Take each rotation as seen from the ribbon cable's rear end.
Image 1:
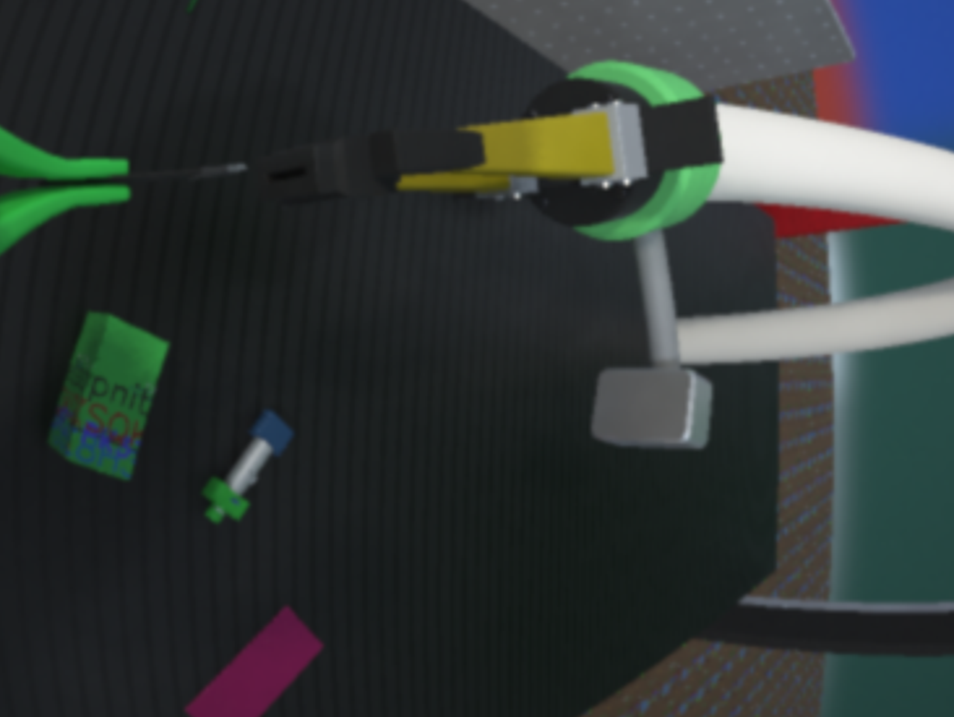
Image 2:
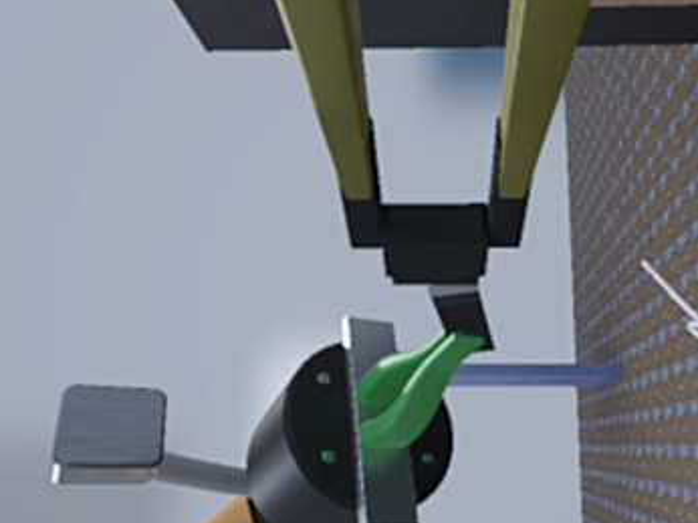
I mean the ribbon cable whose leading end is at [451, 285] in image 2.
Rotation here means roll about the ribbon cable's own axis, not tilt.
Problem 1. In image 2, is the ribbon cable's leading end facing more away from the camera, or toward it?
toward

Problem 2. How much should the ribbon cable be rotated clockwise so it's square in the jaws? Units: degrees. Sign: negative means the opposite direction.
+7
